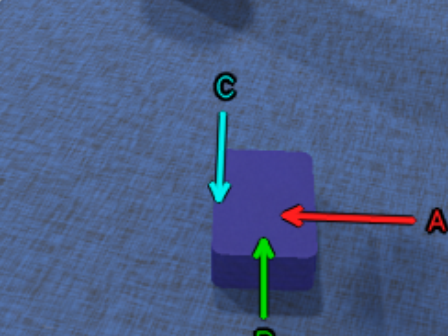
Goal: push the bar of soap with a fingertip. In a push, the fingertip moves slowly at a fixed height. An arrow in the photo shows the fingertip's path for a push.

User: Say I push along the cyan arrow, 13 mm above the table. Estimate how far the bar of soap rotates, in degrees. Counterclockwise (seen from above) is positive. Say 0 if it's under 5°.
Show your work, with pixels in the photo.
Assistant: The push goes from (222, 113) to (218, 199).
In the photo, it goes mostly down.
The center of mass is at (263, 217).
The push's line passes left of the center of mass.
Pushing down, left of the center of mass, turns it counterclockwise.
Answer: 27
